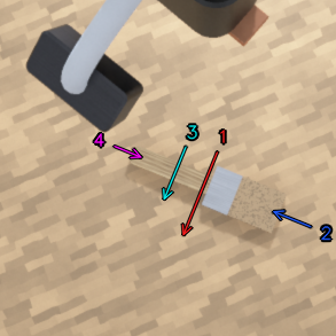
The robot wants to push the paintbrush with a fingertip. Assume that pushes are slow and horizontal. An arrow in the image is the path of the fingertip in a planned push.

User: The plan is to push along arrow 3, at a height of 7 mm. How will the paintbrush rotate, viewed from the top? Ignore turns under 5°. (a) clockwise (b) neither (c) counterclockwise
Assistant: c
